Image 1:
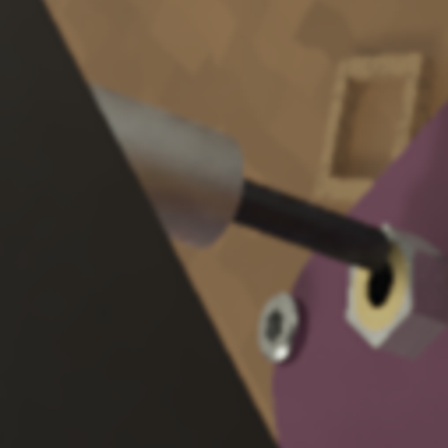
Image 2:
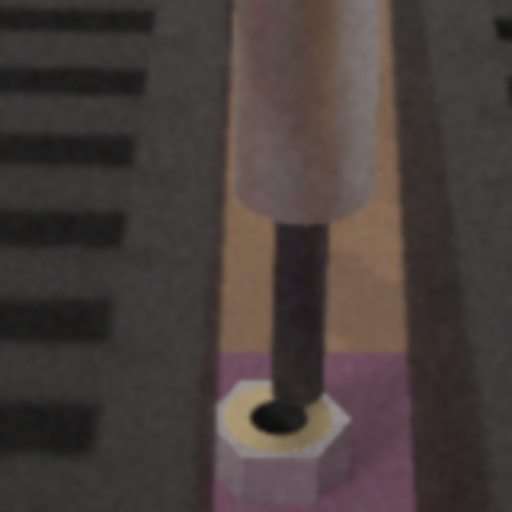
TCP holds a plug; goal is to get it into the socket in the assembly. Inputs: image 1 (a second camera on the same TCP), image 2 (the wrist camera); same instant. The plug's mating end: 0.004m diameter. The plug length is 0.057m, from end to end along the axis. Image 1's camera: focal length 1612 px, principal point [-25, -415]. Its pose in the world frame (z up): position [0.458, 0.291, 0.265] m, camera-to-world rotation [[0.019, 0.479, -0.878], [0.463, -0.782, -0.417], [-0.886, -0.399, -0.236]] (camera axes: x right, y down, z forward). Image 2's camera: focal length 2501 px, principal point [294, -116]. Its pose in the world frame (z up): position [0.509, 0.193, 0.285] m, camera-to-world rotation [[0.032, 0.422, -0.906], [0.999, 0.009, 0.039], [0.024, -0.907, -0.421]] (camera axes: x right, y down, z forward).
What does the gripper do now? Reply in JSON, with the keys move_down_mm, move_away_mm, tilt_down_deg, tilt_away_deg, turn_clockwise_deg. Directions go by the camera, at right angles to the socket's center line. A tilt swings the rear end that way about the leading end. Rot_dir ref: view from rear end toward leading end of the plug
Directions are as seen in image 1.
{"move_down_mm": 2.6, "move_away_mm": -0.7, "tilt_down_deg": 0, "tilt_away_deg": 0, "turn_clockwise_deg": 0}
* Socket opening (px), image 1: [380, 284]
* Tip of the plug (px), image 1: [381, 252]
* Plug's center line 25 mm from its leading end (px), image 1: [144, 165]
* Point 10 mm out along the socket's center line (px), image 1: [286, 250]
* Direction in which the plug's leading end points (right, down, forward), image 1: [0.89, 0.40, 0.24]
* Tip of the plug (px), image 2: [296, 397]
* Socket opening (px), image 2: [278, 418]
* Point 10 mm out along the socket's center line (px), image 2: [281, 302]
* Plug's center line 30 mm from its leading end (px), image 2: [307, 35]
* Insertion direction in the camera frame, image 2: [-0.02, 0.91, 0.42]
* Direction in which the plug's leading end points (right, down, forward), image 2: [-0.02, 0.91, 0.42]
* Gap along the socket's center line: 0 mm
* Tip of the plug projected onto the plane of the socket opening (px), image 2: [296, 398]
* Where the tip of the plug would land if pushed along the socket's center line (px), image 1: [382, 253]
